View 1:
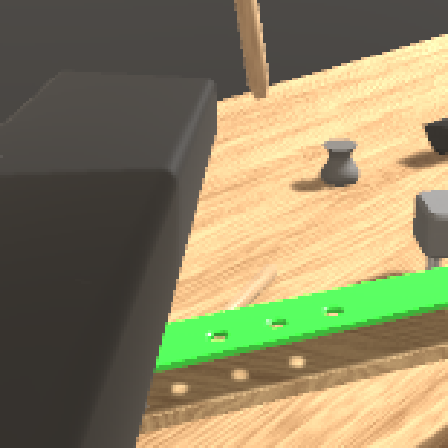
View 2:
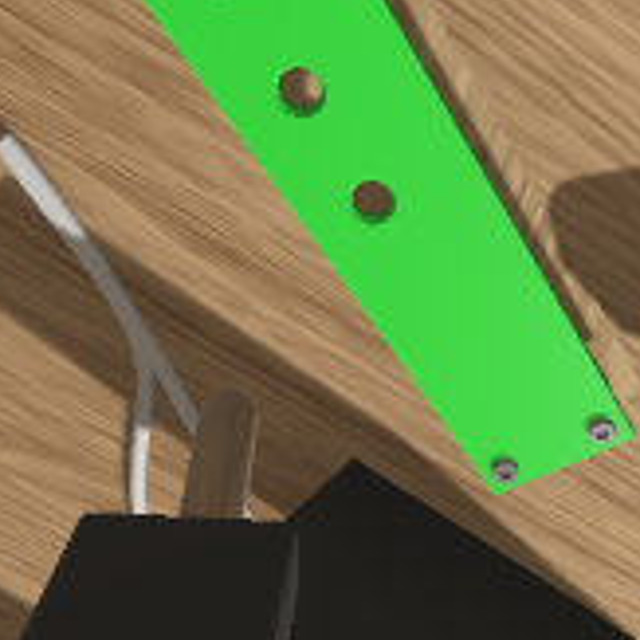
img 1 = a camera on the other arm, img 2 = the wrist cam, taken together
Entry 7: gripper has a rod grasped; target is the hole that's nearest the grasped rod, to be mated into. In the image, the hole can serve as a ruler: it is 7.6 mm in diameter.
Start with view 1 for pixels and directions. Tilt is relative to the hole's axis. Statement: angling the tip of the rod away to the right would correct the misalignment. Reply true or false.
false
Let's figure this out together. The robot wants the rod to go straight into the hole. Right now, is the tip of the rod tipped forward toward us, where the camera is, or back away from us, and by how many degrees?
Forward toward us, 3 degrees.
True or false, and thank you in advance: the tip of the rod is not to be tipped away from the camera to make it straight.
False
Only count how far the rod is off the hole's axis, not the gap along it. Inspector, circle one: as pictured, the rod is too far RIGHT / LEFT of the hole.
Right
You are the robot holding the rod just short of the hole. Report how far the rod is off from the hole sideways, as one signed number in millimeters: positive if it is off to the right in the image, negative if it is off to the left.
+1 mm
